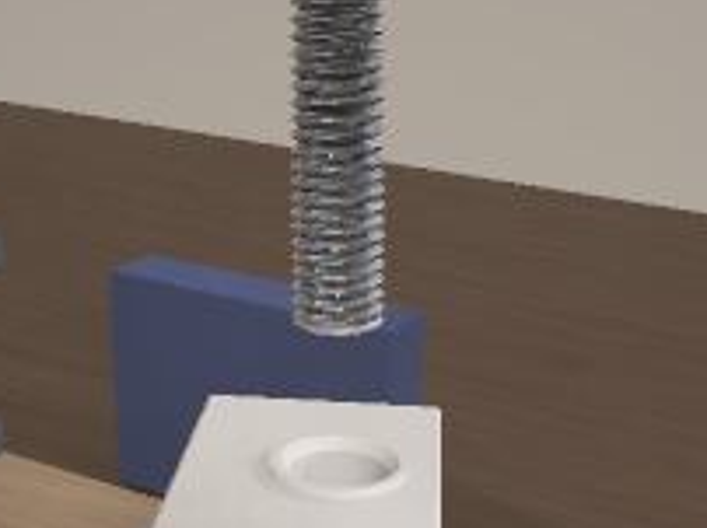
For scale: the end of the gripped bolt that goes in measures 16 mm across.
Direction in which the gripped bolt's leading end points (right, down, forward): [-0.02, 0.92, 0.40]
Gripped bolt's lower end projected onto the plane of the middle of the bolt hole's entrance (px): (335, 425)
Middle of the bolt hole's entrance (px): (339, 460)
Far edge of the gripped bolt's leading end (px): (338, 309)
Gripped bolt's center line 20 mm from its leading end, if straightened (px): (341, 208)
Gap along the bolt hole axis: 19.7 mm
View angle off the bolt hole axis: 65 degrees
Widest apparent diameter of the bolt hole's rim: 98 px
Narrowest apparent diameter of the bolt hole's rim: 41 px
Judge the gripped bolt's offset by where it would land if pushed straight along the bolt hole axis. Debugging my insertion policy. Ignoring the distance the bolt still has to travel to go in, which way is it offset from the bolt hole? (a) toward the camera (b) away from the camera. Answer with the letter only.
b
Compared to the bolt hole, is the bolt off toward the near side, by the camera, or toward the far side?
Toward the far side, 14.8 mm.
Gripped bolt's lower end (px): (338, 322)
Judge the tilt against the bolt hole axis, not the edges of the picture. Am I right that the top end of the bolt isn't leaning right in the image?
Yes
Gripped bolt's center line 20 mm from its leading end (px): (338, 207)
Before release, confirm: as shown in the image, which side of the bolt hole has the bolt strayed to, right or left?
Left
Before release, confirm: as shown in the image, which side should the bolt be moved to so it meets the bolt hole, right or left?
Right
